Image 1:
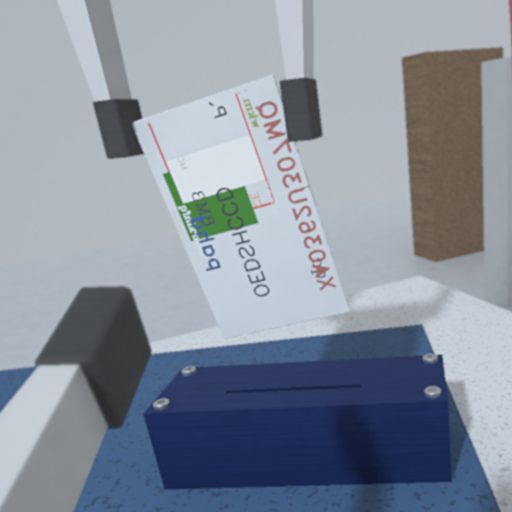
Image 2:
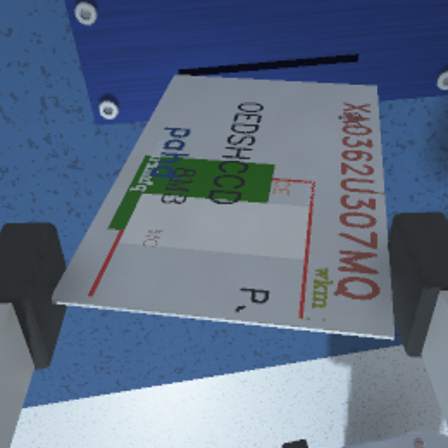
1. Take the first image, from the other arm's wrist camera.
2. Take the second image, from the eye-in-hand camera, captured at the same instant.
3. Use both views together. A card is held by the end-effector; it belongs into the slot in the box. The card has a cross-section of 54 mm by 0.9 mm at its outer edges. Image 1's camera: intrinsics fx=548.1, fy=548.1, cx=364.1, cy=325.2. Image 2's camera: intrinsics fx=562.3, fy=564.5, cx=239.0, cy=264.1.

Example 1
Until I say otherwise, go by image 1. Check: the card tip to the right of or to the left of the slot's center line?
right
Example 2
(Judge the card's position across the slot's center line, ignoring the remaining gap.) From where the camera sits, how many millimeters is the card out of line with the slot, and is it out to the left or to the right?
1.1 mm, to the right
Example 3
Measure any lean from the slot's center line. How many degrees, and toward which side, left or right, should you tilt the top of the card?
10.9 degrees, right
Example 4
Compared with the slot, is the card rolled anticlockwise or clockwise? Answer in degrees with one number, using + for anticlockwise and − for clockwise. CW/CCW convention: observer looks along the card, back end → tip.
-3.9
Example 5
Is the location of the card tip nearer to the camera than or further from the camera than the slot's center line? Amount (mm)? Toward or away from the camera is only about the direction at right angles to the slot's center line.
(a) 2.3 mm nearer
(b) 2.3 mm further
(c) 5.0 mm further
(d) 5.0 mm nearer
c
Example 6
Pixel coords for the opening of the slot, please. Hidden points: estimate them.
(292, 389)
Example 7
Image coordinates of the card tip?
(285, 325)
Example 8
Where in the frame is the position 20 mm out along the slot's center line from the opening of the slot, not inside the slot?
(285, 343)
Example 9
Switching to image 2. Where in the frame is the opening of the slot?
(268, 65)
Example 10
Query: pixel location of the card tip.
(273, 81)
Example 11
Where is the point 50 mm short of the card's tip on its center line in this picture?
(247, 187)
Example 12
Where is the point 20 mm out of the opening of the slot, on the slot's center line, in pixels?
(273, 91)
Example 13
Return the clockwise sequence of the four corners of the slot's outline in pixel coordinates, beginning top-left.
(177, 69), (358, 53), (358, 61), (179, 77)
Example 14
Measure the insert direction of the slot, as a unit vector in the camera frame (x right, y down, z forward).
[-0.04, -0.63, 0.77]
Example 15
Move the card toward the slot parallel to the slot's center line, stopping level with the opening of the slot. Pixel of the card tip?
(266, 48)
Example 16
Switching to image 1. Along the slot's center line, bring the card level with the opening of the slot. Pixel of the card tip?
(294, 383)
